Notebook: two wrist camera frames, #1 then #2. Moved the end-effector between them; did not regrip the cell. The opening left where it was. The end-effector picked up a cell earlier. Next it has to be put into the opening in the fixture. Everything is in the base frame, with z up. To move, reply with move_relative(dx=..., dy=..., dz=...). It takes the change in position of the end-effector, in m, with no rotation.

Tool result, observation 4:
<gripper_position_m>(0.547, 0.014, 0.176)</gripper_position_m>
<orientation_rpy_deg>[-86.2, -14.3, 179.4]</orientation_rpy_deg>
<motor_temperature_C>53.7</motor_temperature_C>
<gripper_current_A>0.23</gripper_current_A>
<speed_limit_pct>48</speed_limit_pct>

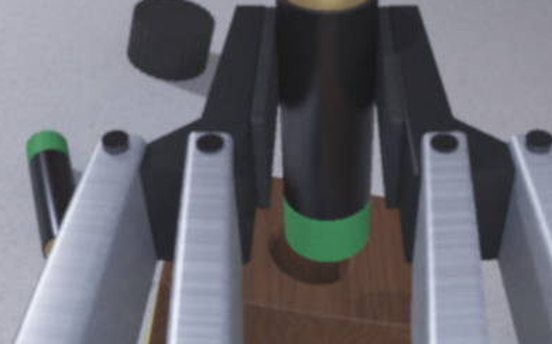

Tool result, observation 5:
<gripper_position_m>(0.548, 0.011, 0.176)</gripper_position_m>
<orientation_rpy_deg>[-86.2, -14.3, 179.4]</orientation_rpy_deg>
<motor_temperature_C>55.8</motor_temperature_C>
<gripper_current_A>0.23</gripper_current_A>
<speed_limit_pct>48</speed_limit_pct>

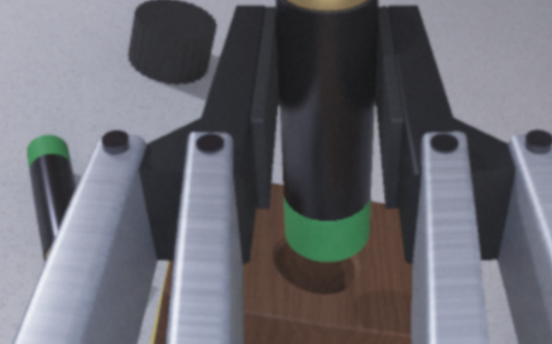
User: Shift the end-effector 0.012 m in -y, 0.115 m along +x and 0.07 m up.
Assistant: move_relative(dx=0.115, dy=-0.012, dz=0.070)
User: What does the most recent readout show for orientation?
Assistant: [-86.2, -14.3, 179.4]
